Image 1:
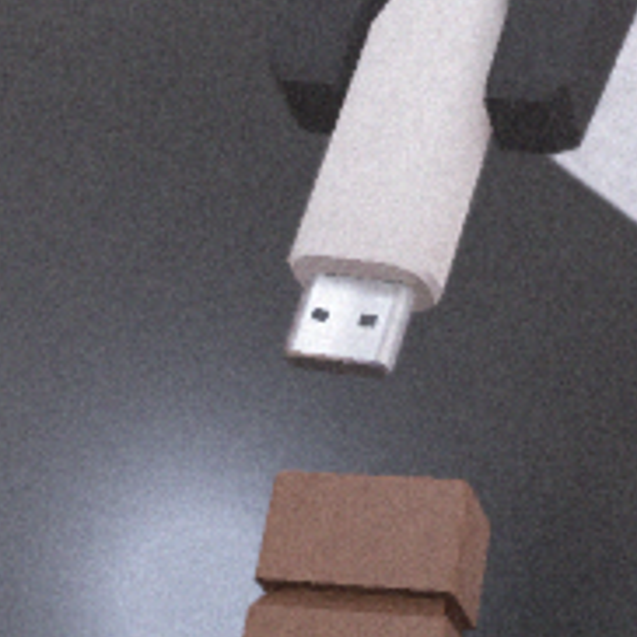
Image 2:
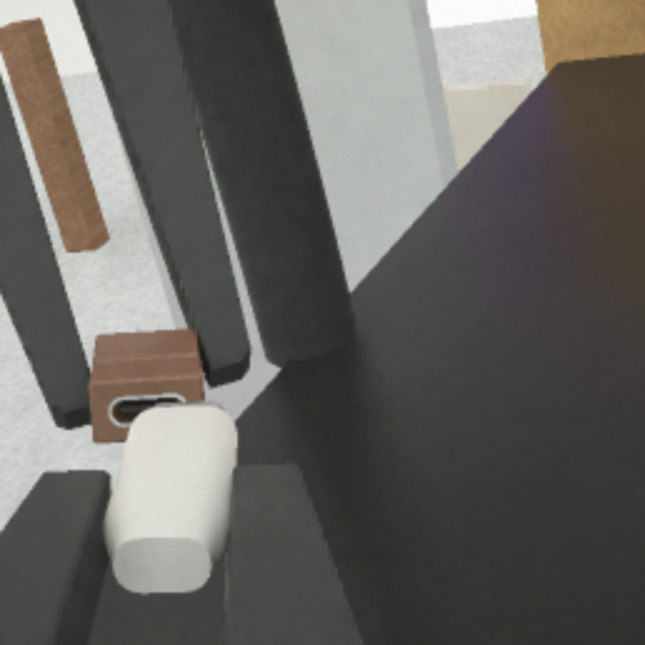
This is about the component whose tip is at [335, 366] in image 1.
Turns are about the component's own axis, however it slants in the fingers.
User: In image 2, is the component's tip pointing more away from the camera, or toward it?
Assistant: Away
